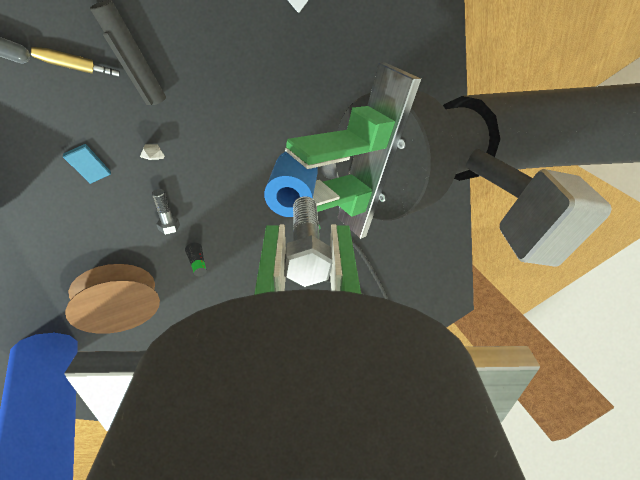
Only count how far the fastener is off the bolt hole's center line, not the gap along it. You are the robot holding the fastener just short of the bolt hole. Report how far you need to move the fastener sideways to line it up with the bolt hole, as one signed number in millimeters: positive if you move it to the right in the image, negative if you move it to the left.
-7.8 mm
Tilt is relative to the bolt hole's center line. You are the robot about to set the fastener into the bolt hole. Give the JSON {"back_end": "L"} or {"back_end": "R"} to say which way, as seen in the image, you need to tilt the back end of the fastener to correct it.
{"back_end": "L"}
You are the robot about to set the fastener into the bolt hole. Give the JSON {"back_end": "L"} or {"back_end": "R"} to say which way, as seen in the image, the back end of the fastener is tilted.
{"back_end": "R"}
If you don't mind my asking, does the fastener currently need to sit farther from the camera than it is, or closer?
farther
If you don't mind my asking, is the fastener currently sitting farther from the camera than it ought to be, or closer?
closer
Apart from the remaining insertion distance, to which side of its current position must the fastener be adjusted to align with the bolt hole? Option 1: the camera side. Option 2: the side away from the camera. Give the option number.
2
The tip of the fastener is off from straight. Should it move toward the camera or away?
toward
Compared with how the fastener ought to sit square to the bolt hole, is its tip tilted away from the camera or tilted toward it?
Away from the camera
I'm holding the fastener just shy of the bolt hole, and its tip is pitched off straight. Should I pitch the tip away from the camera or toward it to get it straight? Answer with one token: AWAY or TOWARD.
TOWARD
